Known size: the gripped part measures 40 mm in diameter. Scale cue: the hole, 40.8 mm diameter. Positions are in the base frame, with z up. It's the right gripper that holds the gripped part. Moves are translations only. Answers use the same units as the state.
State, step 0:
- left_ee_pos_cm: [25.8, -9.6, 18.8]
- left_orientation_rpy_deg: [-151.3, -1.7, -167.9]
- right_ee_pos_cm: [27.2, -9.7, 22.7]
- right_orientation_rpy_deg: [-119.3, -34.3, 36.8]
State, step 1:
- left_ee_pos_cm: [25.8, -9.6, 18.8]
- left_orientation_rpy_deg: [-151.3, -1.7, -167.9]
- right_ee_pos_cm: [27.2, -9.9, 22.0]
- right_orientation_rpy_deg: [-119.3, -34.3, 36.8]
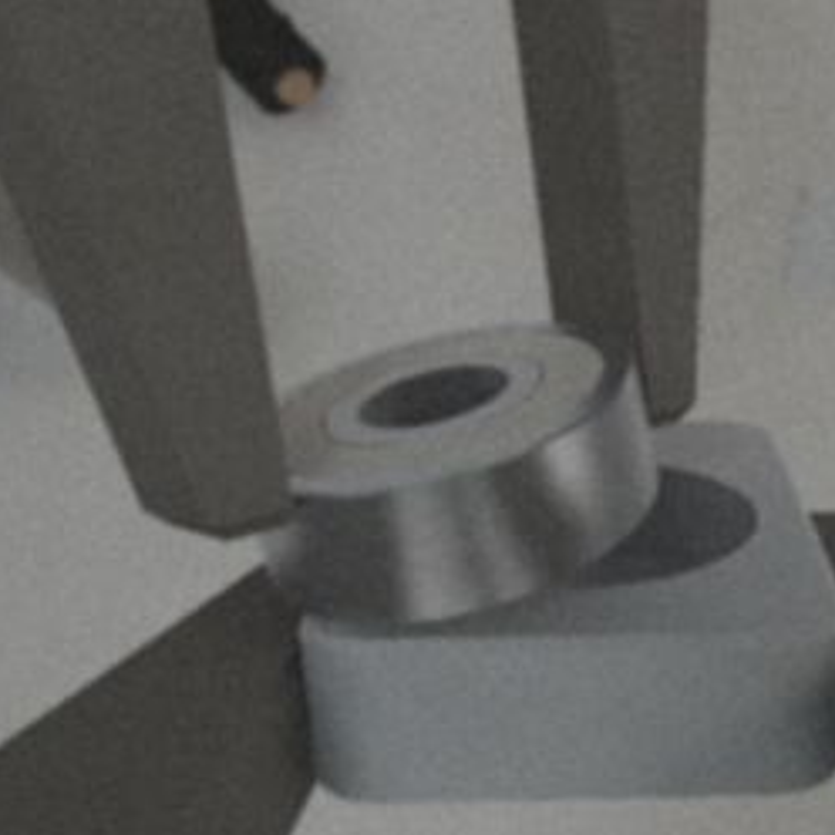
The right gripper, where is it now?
[27.2, -9.9, 22.0]
